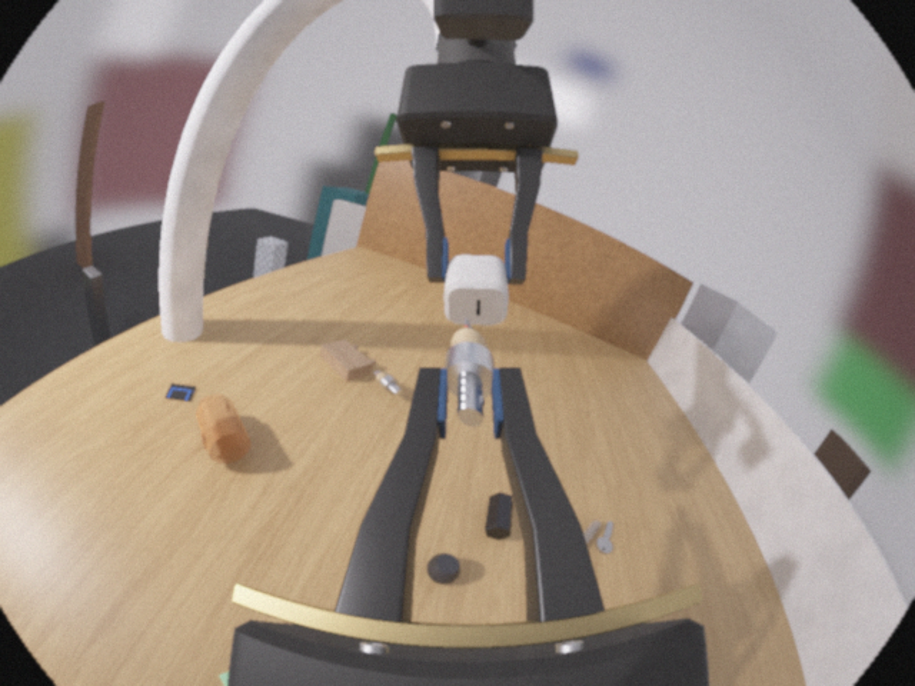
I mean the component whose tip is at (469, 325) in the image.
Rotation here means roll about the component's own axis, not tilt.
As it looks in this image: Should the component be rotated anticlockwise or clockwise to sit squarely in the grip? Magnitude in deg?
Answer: Clockwise, 22.9 degrees

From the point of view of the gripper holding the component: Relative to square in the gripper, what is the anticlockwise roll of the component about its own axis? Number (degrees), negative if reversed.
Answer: 22.9
